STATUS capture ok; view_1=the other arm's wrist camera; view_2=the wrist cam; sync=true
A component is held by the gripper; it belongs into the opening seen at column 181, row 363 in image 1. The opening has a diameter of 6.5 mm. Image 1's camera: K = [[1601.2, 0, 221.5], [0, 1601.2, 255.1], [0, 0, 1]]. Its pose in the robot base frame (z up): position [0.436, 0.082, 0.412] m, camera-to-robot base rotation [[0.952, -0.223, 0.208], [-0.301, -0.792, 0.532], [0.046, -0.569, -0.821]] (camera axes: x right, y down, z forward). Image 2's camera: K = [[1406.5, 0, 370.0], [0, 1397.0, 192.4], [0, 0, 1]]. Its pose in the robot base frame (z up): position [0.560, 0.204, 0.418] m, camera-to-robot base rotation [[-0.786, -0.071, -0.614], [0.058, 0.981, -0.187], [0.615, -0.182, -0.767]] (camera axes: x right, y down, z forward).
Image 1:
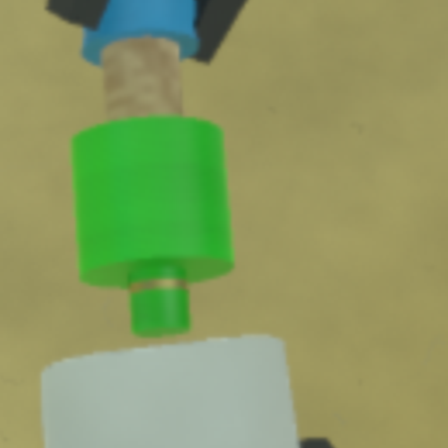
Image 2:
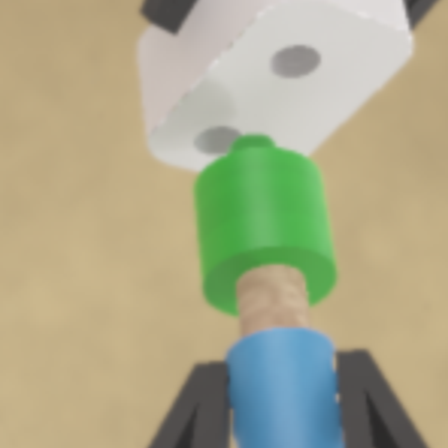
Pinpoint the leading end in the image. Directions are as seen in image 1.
[161, 332]
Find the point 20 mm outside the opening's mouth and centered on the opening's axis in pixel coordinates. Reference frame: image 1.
[155, 160]
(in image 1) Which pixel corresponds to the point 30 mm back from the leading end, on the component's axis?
[140, 52]
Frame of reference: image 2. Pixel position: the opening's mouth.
[295, 62]
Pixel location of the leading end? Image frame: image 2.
[252, 147]
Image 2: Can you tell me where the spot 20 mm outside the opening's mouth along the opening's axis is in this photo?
[320, 196]
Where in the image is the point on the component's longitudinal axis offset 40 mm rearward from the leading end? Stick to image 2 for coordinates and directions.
[289, 432]
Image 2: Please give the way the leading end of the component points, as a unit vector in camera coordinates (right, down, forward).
[-0.15, -0.80, 0.57]
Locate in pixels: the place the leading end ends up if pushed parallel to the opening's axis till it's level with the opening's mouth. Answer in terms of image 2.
[247, 114]
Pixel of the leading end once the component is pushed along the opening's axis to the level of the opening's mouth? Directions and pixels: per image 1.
[168, 383]
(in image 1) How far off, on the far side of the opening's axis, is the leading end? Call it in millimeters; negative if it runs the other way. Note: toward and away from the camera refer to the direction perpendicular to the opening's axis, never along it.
11.4
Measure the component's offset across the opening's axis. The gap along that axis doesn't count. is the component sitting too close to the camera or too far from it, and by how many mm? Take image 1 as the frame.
too far from the camera, 11.4 mm
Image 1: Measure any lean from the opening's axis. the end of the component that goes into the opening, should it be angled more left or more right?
right
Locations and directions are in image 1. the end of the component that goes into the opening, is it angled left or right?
left
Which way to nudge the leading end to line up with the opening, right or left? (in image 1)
right
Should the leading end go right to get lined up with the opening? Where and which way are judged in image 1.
yes
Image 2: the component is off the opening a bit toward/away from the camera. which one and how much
away, 9.2 mm
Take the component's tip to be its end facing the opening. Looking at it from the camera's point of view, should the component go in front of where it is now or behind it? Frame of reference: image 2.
front
